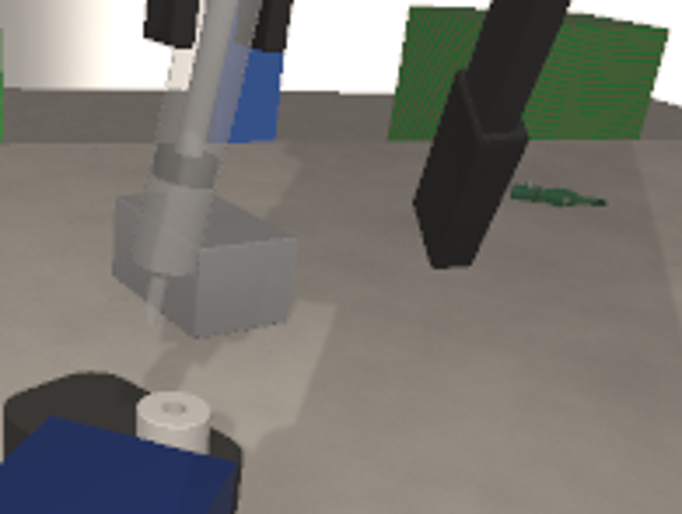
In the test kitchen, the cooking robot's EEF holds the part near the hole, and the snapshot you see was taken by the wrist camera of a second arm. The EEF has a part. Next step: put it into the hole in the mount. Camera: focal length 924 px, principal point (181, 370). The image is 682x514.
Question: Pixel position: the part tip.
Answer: (149, 323)
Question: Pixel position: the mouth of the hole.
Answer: (174, 407)
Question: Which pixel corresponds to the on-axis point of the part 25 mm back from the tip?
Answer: (172, 224)
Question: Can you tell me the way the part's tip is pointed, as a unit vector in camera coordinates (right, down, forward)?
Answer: [-0.22, 0.88, 0.42]
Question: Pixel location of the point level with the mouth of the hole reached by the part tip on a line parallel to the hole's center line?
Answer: (146, 384)
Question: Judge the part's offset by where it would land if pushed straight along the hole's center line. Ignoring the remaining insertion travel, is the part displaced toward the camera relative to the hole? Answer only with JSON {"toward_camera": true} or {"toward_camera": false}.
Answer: {"toward_camera": false}
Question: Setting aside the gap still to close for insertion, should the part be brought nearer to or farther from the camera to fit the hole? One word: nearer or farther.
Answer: nearer
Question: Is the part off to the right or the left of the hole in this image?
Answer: The left
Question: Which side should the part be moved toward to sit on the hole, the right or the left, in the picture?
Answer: right
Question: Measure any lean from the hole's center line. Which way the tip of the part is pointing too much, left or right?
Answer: It points too much to the left.
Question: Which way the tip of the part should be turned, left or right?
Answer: It should be turned to the right.
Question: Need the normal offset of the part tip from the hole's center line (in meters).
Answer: 0.013 m
